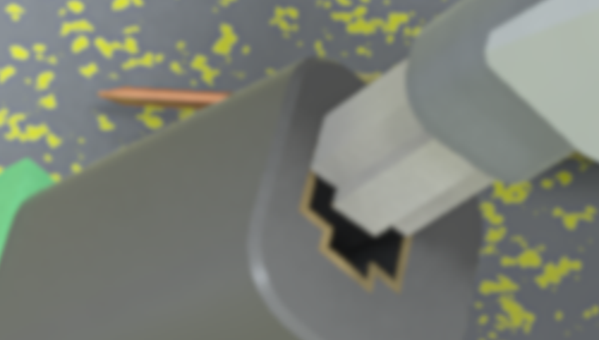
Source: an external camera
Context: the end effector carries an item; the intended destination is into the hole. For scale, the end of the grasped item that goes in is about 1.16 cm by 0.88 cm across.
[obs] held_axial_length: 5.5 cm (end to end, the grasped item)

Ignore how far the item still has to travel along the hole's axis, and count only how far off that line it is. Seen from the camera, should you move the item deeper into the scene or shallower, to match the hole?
Shallower

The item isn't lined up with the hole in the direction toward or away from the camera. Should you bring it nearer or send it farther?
Nearer

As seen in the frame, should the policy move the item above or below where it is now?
Below

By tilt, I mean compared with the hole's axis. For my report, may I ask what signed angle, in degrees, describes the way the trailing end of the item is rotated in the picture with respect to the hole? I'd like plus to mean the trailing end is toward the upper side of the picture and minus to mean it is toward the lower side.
+7°

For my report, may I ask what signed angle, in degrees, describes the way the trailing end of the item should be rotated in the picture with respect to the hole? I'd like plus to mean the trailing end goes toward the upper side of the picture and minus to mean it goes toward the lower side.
-7°

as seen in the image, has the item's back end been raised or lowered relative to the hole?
it's been raised.

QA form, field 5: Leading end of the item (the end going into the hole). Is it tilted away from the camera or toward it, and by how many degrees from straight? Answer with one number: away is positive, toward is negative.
6°
